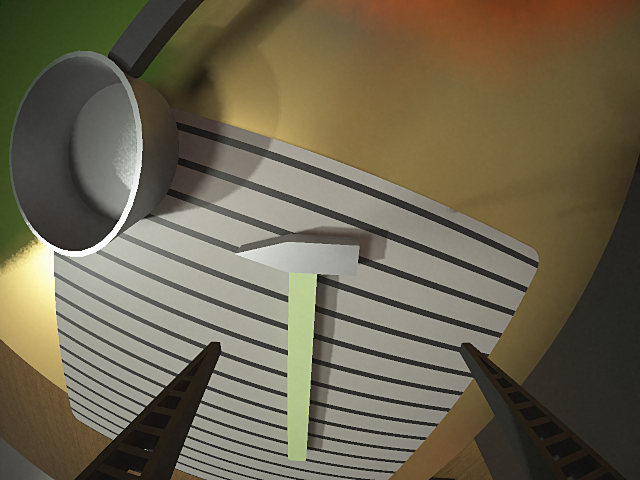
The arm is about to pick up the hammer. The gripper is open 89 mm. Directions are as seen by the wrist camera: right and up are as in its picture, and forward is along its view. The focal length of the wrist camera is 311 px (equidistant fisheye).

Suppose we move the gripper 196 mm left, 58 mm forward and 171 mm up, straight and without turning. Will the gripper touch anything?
Yes
